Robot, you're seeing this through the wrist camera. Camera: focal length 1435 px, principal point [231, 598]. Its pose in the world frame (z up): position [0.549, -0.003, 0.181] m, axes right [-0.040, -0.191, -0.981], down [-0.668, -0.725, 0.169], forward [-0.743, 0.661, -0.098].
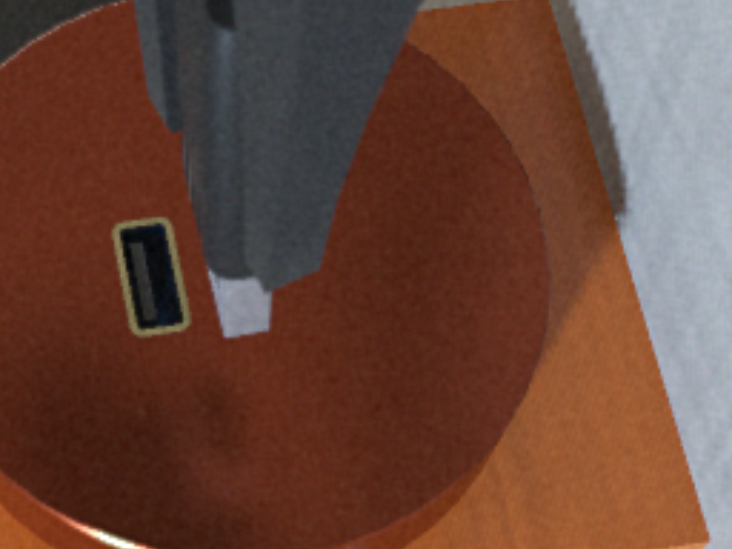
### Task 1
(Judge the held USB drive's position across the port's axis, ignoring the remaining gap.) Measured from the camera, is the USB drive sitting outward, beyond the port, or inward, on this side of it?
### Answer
Inward

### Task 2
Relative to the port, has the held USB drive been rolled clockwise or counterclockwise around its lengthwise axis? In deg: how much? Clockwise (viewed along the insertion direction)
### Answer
Counterclockwise, 1°

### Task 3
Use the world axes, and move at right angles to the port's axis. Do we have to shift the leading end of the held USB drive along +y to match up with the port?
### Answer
Yes

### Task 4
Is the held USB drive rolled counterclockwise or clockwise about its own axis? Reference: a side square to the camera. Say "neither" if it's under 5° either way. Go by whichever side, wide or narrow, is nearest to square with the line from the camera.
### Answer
Counterclockwise

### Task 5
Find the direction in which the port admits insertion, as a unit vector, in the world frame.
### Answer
[-0.90, 0.44, 0.00]

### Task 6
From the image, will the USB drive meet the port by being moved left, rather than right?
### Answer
Yes

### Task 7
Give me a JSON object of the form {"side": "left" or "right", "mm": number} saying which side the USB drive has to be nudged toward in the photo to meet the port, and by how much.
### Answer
{"side": "left", "mm": 8.6}

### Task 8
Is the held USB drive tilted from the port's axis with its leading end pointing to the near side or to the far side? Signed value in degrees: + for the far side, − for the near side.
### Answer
-2

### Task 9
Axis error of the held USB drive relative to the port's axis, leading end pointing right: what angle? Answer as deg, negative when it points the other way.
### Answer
+3

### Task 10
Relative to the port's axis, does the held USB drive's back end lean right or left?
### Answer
Left

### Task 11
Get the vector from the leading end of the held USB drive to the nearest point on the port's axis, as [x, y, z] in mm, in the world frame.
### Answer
[4.9, 10.1, 6.3]

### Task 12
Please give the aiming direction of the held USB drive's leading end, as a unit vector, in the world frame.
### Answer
[-0.92, 0.40, -0.04]

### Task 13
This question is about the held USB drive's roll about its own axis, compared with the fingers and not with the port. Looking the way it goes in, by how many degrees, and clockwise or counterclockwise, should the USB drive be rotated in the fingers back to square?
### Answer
It should be rotated 15° counterclockwise back to square.

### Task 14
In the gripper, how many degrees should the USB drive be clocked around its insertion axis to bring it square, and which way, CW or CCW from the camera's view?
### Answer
15° CCW

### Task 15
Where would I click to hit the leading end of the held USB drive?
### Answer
[234, 281]

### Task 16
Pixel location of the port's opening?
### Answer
[151, 276]

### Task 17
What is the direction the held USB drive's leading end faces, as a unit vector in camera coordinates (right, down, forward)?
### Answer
[0.00, 0.32, 0.95]

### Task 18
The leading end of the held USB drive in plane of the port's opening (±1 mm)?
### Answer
No

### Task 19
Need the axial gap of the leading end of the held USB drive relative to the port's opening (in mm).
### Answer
17.1 mm

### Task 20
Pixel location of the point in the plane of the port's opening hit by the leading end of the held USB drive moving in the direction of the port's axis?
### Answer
[226, 358]
